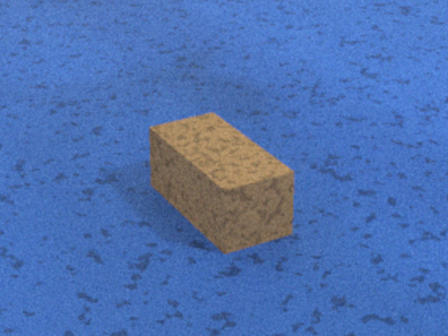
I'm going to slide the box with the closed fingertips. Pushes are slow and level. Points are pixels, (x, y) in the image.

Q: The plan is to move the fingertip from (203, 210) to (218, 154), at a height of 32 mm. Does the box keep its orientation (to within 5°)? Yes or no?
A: No
